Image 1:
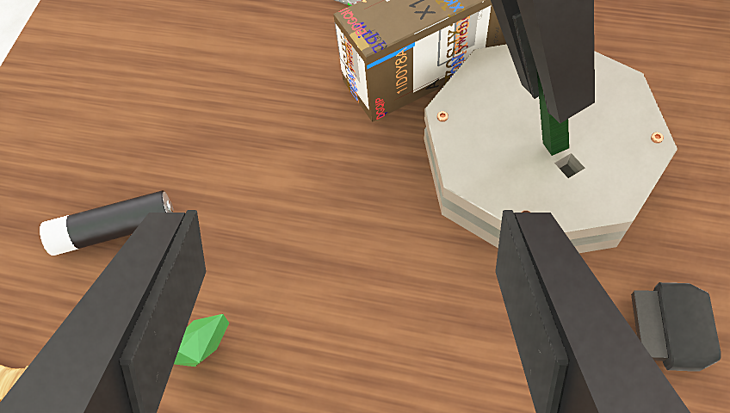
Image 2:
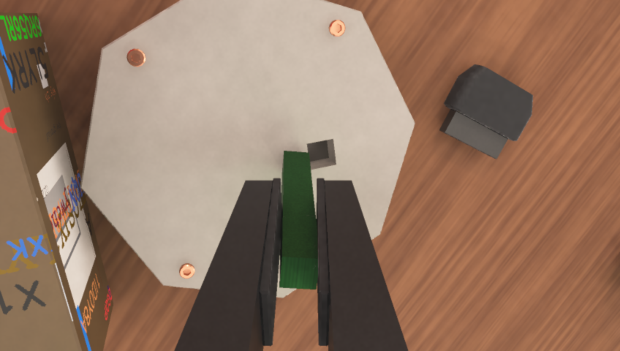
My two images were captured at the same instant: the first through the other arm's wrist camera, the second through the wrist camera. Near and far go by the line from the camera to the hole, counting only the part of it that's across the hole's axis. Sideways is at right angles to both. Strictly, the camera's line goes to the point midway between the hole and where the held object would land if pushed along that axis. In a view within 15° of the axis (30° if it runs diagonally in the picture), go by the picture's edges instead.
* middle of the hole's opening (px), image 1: (569, 165)
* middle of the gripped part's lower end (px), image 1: (555, 145)
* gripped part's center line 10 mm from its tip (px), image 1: (554, 128)
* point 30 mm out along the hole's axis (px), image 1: (587, 119)
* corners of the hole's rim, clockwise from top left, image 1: (554, 163), (571, 153), (585, 168), (568, 178)
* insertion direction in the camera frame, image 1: [0.07, 0.47, 0.88]
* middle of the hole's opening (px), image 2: (321, 154)
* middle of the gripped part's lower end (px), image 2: (295, 163)
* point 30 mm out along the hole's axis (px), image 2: (355, 186)
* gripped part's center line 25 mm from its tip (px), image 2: (296, 204)
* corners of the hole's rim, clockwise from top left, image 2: (306, 143), (333, 138), (336, 164), (310, 170)
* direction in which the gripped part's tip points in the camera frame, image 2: [-0.04, -0.42, 0.90]
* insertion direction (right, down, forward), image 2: [-0.25, -0.30, 0.92]
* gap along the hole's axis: 3 mm
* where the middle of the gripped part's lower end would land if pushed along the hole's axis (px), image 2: (293, 160)
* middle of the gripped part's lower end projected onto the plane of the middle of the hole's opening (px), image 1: (554, 149)
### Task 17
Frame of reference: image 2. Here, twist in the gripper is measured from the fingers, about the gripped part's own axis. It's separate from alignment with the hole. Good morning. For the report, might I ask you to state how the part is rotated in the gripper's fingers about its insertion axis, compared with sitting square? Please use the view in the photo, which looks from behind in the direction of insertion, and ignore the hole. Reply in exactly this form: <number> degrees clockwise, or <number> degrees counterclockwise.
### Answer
6 degrees clockwise
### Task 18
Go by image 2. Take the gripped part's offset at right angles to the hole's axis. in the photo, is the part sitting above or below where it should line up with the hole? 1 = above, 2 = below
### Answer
2
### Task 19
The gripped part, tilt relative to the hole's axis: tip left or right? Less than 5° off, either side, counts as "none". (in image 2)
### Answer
right
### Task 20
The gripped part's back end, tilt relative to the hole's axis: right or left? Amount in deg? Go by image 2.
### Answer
12° left
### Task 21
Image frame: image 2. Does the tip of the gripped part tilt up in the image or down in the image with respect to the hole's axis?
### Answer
up
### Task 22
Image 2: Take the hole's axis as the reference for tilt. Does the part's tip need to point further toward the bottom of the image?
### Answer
Yes
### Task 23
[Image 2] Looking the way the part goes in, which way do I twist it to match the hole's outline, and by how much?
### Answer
Counterclockwise, 12°
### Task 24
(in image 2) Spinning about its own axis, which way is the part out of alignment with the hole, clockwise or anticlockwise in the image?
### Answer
It's out clockwise.
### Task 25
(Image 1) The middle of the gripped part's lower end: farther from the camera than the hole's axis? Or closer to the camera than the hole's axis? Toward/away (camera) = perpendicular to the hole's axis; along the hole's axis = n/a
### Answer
farther
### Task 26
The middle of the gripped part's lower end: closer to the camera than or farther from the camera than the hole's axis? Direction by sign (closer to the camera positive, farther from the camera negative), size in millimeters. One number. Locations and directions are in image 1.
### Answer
-5
